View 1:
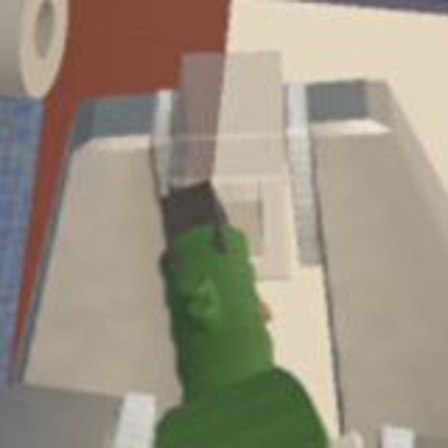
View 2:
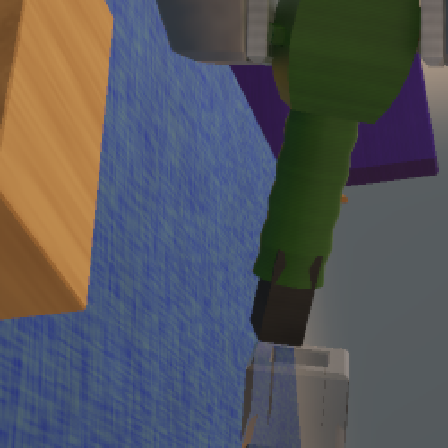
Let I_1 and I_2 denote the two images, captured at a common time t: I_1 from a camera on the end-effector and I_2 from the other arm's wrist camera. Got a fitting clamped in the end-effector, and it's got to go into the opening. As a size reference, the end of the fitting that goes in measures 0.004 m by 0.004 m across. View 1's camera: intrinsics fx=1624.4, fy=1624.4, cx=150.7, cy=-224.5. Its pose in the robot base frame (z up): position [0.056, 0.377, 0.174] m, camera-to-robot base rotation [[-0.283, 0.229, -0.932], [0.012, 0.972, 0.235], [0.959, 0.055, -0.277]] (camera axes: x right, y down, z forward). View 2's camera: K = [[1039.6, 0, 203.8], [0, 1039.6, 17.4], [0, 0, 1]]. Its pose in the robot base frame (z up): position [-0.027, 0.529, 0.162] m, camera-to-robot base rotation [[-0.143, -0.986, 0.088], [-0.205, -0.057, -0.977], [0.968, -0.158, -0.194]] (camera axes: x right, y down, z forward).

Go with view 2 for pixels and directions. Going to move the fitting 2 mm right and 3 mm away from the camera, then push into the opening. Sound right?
No. That move goes the wrong way. Swing the fitting's tail end 9° left and 8° away from the camera, pivoting on its tip. Roll it 18° clockwise, as seen from its tail end. Move the fitting 2 mm right and 3 mm toward the camera. Then slide it straight in.
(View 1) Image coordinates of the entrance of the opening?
(229, 232)
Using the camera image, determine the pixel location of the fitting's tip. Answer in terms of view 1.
(193, 208)
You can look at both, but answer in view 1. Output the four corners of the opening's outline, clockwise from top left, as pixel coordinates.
(196, 204), (258, 202), (262, 259), (200, 261)
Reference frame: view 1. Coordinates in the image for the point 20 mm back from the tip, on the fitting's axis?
(233, 403)
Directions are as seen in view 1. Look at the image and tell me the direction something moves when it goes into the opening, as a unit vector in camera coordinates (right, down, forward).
[0.07, -0.24, 0.97]
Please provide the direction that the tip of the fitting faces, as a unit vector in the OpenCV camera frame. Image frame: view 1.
[-0.10, -0.35, 0.93]
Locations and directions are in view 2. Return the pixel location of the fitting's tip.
(275, 334)
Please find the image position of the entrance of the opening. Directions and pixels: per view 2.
(299, 356)
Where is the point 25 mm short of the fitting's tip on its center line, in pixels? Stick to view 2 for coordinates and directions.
(335, 65)
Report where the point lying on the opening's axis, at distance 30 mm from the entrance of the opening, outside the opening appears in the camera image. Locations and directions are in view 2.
(322, 13)
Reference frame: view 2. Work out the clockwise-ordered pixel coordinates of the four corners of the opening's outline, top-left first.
(275, 346), (327, 352), (325, 366), (271, 360)
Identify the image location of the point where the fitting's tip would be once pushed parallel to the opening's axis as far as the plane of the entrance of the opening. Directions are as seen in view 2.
(274, 345)
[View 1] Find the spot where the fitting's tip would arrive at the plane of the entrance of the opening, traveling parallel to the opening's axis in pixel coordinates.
(194, 201)
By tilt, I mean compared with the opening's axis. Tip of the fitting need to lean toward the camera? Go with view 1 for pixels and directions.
No
